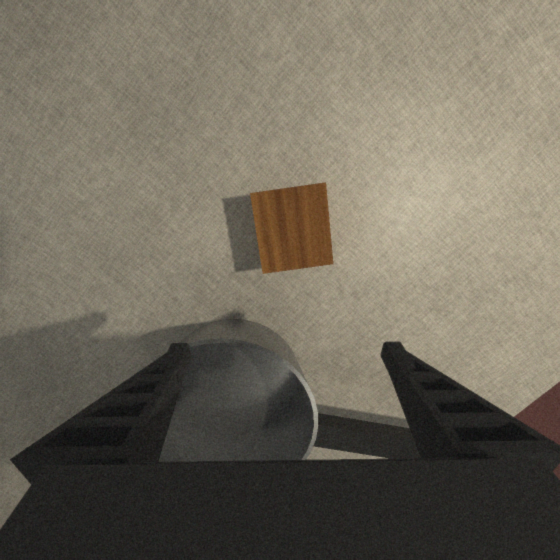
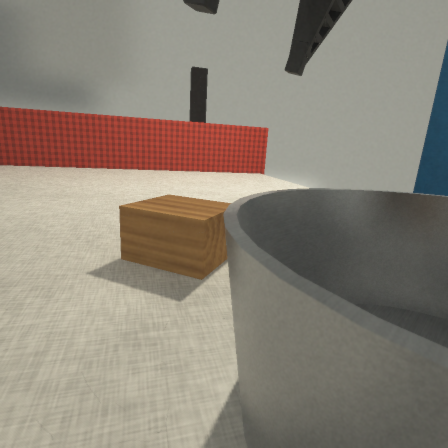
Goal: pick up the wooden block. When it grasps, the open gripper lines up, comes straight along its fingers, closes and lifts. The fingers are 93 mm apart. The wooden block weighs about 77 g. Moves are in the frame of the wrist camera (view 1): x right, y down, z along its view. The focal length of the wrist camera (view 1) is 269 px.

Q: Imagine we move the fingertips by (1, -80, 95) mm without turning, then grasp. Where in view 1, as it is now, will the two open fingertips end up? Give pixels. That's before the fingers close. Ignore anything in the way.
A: (228, 225) and (339, 225)

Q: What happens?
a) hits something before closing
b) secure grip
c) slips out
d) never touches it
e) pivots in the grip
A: b

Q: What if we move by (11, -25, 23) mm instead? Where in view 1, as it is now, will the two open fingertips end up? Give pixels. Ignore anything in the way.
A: (223, 295) and (385, 294)

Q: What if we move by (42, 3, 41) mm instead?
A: (277, 338) and (421, 337)

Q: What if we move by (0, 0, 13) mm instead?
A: (198, 343) and (372, 342)

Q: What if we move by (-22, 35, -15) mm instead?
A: (127, 441) and (344, 438)
